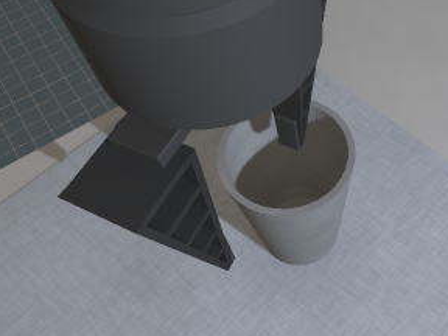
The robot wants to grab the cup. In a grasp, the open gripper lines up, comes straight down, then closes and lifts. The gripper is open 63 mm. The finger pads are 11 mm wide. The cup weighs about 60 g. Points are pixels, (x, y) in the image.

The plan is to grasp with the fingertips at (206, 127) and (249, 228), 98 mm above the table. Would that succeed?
No.
